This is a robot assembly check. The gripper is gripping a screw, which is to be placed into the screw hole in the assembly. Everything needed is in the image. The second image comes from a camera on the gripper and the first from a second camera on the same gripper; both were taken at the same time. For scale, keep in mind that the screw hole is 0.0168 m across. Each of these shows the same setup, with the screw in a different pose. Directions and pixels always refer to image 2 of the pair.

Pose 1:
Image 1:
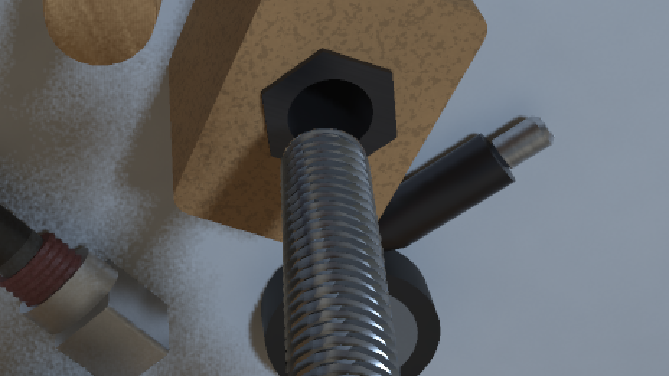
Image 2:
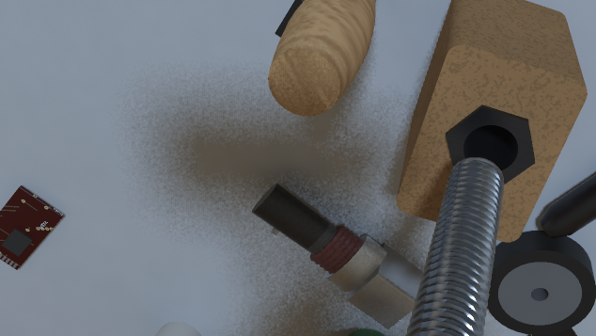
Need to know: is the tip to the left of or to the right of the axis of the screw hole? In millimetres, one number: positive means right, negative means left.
-4.0
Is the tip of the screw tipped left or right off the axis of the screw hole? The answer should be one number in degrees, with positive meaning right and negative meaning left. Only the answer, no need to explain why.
6
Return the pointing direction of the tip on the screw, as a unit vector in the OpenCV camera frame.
[0.17, -0.51, 0.85]
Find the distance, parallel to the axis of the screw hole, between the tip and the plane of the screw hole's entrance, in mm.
19.2 mm

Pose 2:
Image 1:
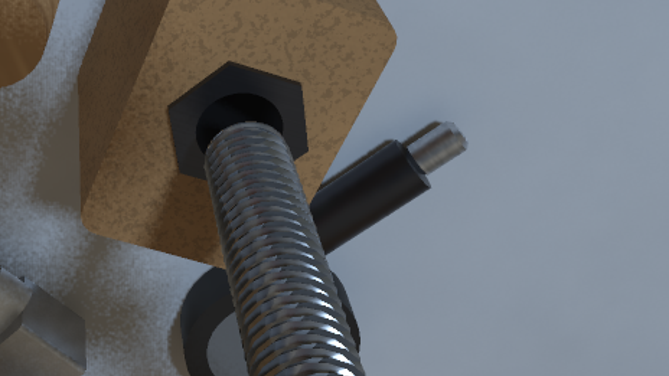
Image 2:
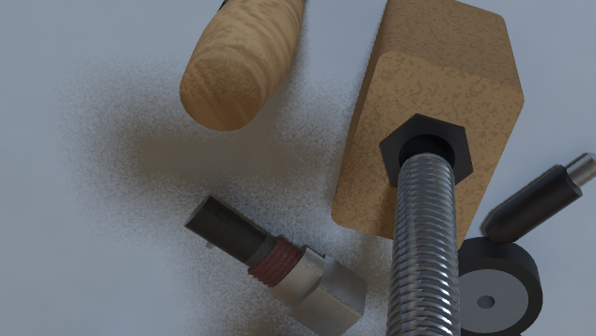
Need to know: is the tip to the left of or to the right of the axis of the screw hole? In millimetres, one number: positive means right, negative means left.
0.0
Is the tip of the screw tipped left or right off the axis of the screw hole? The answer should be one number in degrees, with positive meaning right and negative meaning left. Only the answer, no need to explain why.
0
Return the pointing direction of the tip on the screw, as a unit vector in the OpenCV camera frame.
[0.01, -0.52, 0.85]
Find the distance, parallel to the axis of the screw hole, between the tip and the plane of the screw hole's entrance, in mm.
9.1 mm

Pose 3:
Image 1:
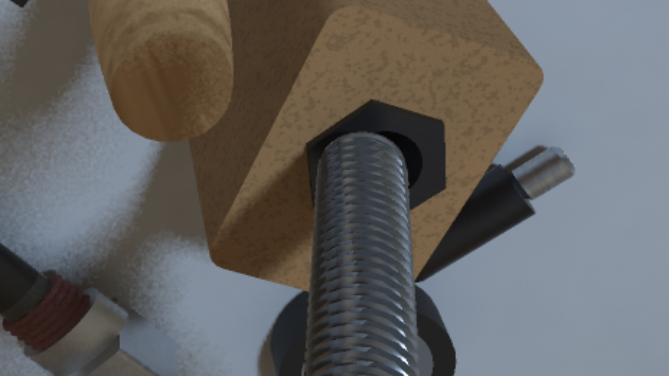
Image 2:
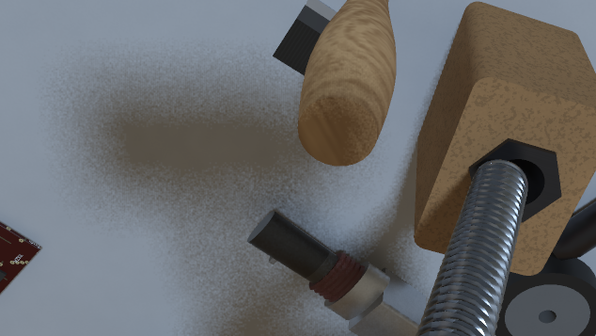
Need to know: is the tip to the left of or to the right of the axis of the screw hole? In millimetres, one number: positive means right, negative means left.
-4.2
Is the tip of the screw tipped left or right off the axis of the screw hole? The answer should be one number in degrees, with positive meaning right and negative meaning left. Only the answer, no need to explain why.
13
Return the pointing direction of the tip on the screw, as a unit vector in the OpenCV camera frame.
[0.24, -0.50, 0.83]
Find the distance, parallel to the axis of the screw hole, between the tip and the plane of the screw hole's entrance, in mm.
6.2 mm

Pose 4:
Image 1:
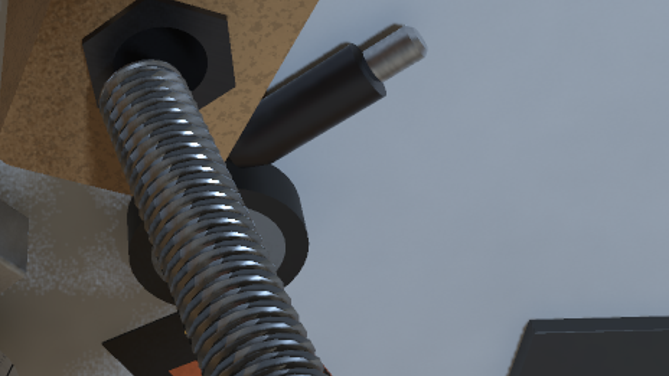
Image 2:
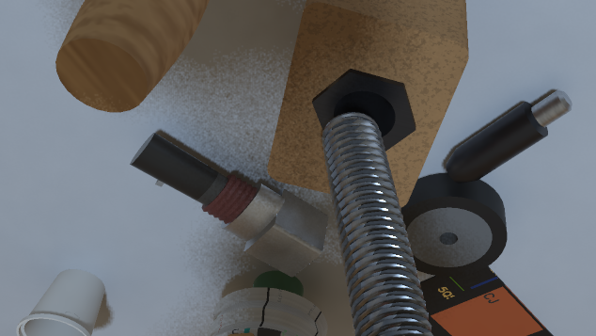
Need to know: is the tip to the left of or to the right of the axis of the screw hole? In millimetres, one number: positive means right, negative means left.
-3.1
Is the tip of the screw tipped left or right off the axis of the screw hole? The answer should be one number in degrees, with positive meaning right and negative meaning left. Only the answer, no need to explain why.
-14
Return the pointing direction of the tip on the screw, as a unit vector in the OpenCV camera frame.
[-0.21, -0.67, 0.72]
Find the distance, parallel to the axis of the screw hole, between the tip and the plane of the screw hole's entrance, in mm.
4.6 mm

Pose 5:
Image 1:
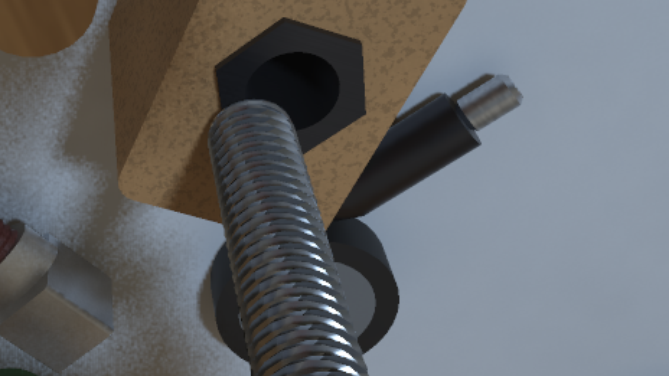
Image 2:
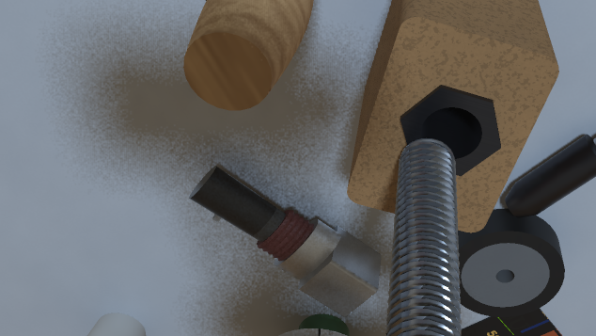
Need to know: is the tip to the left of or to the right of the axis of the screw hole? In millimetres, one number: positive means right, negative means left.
-6.7
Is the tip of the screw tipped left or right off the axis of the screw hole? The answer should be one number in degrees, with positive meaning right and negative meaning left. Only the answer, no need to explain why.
0
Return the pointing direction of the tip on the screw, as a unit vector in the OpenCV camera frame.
[0.01, -0.58, 0.82]
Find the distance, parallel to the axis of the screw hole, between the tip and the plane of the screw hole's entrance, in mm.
0.1 mm

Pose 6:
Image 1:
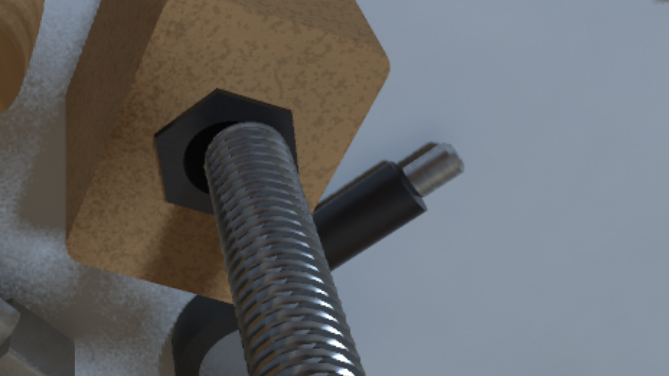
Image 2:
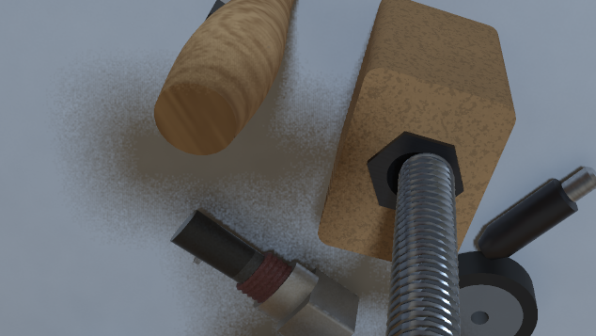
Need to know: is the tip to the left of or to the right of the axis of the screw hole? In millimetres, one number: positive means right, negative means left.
3.0
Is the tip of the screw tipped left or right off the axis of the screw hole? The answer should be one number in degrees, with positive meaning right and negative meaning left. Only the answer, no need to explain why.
0
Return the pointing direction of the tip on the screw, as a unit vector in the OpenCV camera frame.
[0.01, -0.52, 0.85]
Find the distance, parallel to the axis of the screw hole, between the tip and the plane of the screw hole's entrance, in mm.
1.1 mm
